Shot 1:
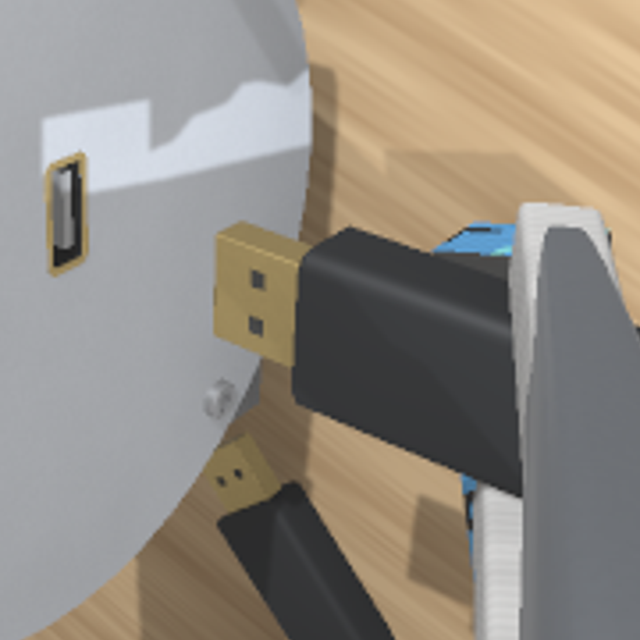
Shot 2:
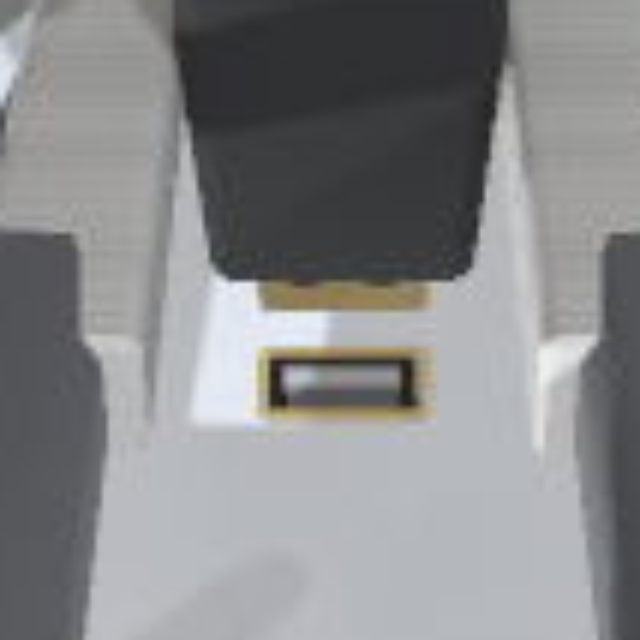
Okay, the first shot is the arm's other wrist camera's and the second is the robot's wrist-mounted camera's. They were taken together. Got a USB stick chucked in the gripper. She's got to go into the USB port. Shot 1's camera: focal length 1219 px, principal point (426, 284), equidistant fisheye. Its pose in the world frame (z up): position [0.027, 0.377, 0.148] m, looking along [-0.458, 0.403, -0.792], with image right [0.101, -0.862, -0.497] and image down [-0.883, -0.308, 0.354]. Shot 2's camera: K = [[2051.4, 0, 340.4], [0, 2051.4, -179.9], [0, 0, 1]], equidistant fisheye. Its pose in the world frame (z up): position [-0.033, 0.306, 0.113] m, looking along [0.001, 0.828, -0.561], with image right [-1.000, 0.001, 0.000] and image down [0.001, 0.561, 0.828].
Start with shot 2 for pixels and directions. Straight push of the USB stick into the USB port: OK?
Yes. It's lined up and straight, so push it straight in.
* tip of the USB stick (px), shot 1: (226, 278)
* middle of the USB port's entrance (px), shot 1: (67, 214)
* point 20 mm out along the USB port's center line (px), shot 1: (199, 267)
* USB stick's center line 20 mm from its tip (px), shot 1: (388, 341)
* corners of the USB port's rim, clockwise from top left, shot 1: (50, 171), (80, 159), (82, 255), (54, 269)
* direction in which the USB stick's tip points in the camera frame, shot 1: [-0.86, -0.31, 0.41]
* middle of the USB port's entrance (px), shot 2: (342, 384)
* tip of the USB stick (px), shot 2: (343, 282)
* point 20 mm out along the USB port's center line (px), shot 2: (342, 299)
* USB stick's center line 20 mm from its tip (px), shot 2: (342, 170)
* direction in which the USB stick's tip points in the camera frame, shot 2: [0.00, 0.56, 0.83]
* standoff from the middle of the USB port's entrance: 23.6 mm
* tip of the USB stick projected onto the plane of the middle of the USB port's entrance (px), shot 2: (343, 384)
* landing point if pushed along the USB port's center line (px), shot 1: (66, 215)
